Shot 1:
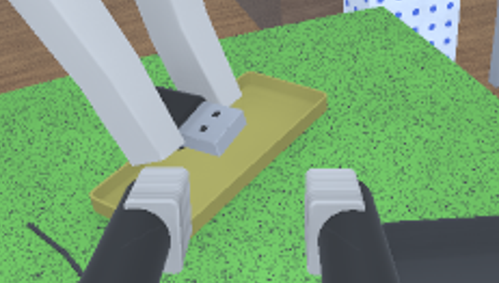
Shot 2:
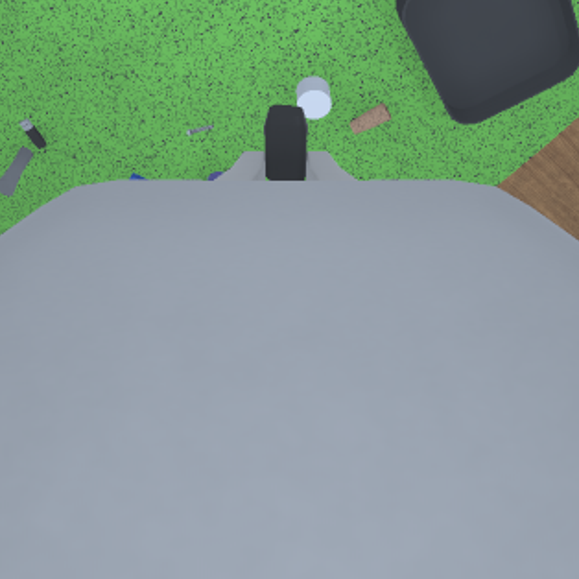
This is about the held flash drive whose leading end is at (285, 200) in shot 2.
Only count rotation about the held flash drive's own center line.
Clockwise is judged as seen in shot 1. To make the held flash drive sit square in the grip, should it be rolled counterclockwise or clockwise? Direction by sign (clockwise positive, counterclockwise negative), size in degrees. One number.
11

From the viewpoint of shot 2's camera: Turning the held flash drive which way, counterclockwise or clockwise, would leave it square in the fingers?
counterclockwise
